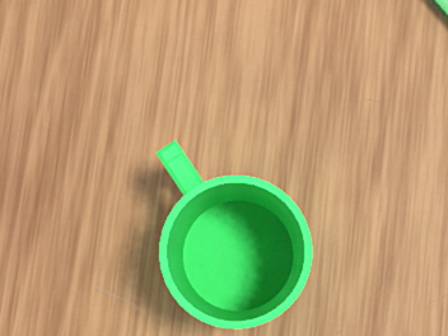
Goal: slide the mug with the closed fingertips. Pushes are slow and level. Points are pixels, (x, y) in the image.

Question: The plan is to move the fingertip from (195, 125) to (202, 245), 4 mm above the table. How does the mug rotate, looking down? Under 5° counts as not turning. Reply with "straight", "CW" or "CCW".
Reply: CCW
